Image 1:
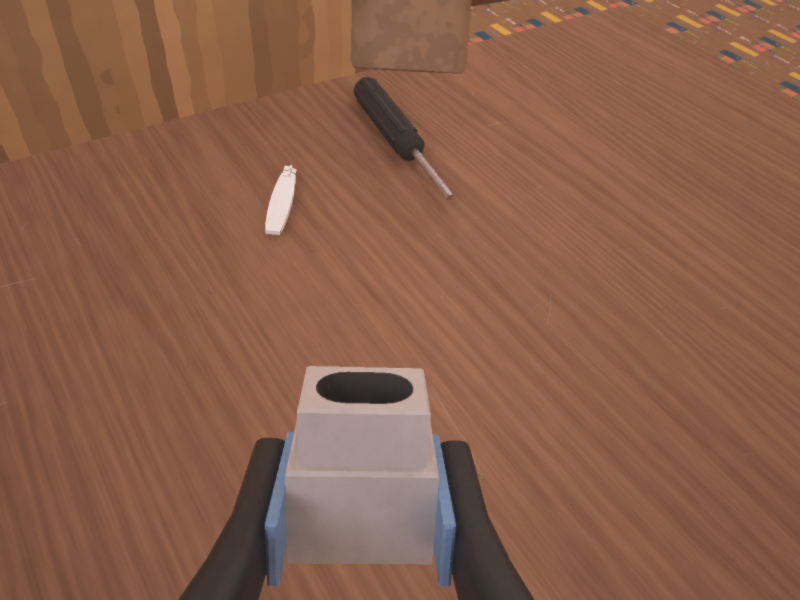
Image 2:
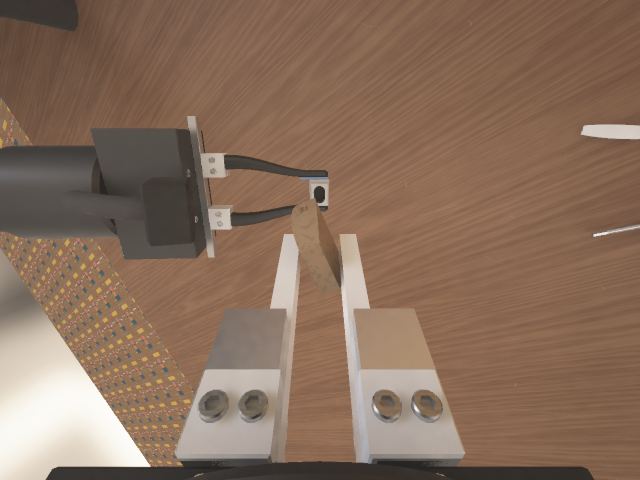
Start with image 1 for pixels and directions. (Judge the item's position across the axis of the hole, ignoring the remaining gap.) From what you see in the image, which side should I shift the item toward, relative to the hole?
The left
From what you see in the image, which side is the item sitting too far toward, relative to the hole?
The right
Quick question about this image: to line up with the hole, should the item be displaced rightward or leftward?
It should be displaced leftward.
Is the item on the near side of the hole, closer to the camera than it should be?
Yes
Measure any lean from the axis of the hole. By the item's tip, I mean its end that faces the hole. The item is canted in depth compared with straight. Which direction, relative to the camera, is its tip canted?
Toward the camera
